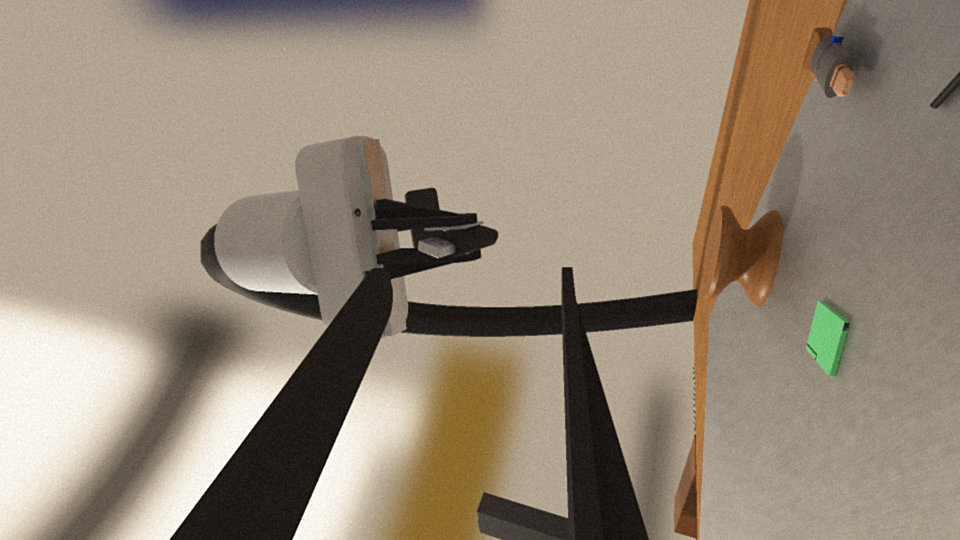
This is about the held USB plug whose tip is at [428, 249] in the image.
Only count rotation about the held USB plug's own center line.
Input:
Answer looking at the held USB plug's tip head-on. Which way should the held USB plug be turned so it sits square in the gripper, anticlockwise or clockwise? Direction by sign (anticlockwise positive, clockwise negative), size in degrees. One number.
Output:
18
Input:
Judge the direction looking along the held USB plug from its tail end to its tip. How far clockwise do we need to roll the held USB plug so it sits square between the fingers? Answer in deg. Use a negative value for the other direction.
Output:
18
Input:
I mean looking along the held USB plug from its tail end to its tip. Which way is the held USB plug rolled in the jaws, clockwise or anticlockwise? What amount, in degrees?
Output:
anticlockwise, 18°
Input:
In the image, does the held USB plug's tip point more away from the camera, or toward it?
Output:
toward
